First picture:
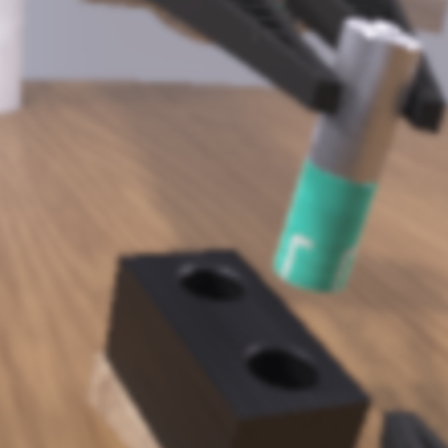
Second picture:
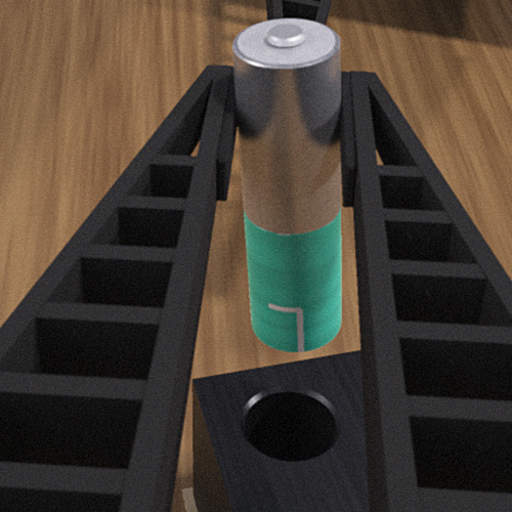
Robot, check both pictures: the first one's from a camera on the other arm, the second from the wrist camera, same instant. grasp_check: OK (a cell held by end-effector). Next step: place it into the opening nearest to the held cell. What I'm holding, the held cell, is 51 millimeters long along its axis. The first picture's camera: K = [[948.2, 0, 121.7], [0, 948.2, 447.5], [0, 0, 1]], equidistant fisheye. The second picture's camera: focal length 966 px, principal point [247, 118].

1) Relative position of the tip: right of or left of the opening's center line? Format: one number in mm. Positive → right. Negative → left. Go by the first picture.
0.1
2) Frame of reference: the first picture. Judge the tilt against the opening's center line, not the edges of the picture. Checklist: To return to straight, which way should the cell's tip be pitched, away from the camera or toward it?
The tip should be pitched 5° away from the camera.
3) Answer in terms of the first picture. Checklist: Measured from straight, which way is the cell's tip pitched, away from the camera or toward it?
The tip is pitched 5° toward the camera.
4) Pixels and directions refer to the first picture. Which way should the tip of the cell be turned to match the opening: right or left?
Right
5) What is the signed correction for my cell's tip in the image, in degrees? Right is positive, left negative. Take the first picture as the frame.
3°
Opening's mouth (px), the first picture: [283, 366]
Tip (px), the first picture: [308, 277]
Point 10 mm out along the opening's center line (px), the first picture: [294, 326]
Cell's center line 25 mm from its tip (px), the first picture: [346, 159]
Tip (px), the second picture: [296, 321]
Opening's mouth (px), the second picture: [290, 422]
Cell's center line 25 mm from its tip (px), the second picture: [291, 193]
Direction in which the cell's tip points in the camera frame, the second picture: [0.05, 0.85, 0.52]
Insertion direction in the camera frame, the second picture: [-0.02, 0.88, 0.47]
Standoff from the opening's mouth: 21.6 mm
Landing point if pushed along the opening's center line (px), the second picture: [290, 421]
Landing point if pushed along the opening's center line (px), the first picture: [283, 367]
